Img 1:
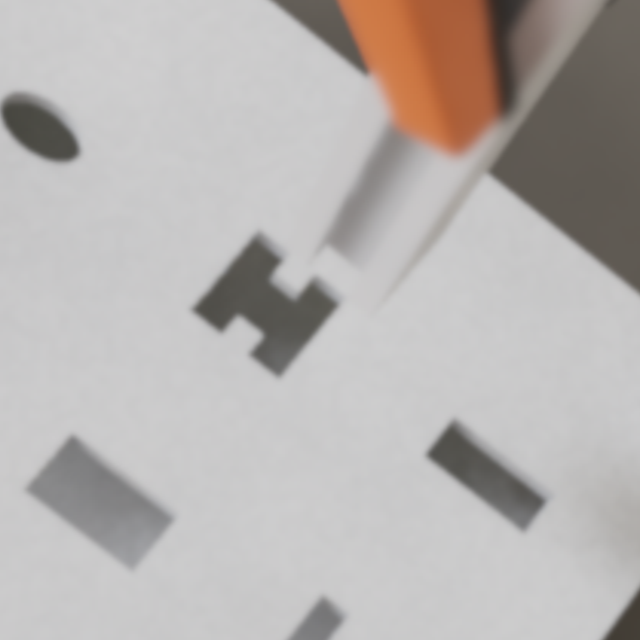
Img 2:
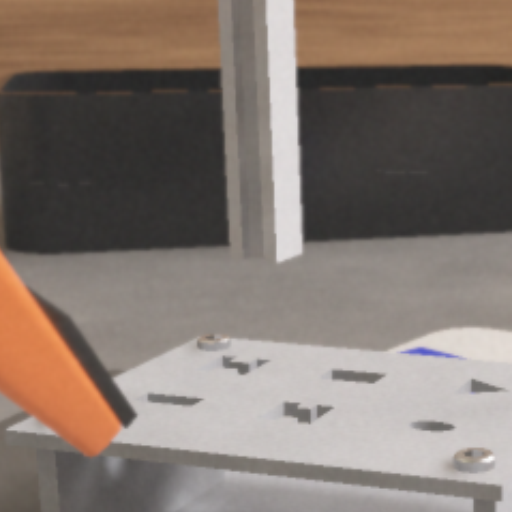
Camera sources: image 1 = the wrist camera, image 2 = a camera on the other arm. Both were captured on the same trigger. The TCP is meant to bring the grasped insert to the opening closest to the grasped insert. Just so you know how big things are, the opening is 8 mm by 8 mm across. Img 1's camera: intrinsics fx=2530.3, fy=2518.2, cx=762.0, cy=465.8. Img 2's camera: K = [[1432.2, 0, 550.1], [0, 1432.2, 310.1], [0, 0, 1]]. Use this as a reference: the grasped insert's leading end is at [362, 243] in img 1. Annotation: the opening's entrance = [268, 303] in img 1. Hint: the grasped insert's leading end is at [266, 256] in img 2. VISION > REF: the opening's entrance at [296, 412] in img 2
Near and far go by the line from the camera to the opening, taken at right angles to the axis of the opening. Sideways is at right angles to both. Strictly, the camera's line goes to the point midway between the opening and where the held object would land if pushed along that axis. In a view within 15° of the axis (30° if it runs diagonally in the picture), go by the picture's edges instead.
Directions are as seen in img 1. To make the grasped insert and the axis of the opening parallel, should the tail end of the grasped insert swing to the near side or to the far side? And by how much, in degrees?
0 degrees
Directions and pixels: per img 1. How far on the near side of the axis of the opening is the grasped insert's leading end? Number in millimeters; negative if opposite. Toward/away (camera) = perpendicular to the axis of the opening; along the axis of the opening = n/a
0
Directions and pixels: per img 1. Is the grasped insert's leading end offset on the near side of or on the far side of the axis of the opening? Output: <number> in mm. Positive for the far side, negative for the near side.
0
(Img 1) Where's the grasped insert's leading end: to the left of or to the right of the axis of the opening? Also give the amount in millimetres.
Right, 3 mm
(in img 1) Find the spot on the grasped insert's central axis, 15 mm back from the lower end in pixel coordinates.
[406, 169]
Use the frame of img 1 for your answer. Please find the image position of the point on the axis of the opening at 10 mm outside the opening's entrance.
[289, 264]
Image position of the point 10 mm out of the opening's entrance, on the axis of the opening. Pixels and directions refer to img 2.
[294, 343]
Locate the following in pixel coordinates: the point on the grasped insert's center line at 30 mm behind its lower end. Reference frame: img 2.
[257, 32]
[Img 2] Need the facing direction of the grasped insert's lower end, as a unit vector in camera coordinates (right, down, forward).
[-0.01, 0.97, 0.24]
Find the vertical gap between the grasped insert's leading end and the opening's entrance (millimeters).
22 mm
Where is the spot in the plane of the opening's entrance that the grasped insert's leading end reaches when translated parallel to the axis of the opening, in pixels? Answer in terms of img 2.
[273, 410]
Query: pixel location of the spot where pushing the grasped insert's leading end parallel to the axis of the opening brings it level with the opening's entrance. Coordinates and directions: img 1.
[309, 331]
